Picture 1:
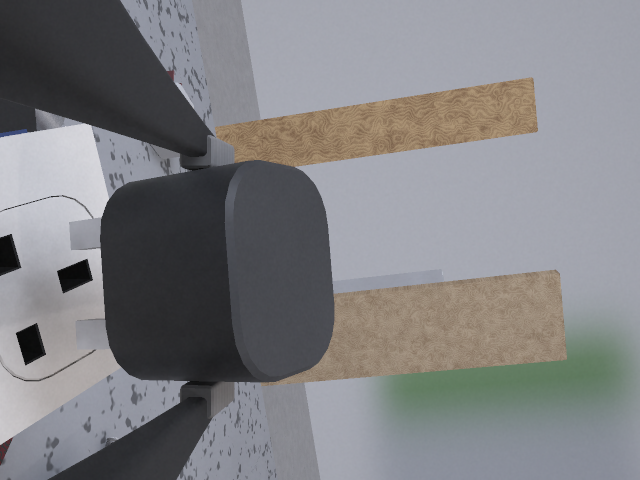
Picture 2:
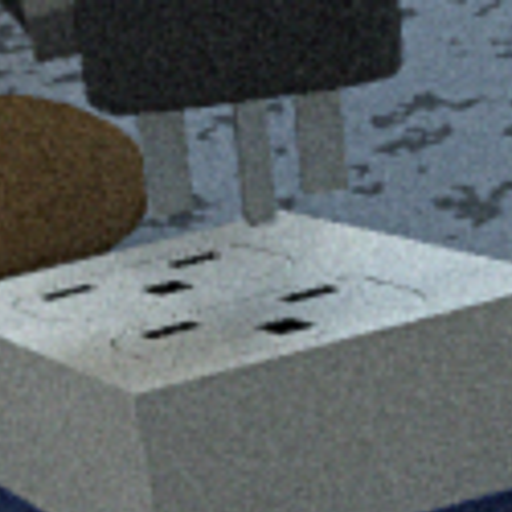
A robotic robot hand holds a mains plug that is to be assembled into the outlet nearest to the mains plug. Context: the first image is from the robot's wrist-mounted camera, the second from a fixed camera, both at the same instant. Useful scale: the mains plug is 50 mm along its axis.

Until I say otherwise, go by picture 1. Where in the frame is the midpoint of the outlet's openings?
(51, 285)
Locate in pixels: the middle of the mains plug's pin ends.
(111, 282)
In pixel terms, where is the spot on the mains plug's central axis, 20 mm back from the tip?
(175, 277)
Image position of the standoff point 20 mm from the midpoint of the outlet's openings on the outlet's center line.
(111, 286)
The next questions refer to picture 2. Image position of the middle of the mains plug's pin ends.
(254, 213)
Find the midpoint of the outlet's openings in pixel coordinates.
(265, 319)
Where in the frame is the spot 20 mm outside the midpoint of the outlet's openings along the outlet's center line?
(242, 176)
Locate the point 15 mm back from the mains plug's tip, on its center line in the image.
(243, 101)
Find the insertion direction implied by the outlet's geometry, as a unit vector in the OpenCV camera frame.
[0.18, 0.90, 0.40]
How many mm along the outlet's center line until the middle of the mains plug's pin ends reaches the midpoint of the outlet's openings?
15.4 mm
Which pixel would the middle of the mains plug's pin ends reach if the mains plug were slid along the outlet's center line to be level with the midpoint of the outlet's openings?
(272, 324)
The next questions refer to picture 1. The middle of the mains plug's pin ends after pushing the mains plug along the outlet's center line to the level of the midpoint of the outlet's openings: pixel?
(66, 282)
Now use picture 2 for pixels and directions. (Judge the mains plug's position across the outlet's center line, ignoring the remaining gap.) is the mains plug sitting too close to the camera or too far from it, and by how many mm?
too close to the camera, 4.2 mm
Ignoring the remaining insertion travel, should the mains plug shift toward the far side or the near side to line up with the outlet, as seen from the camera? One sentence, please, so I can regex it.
It should shift toward the far side.
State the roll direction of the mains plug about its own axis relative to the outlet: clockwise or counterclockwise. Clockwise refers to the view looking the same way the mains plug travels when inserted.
Clockwise
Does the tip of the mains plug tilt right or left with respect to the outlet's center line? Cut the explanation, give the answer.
Left
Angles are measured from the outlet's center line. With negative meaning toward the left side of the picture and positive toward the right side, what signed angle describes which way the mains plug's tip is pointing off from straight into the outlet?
-4°
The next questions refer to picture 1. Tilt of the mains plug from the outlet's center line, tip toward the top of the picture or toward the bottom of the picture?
Down
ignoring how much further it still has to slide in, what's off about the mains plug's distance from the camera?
it's too far
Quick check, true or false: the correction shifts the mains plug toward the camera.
True
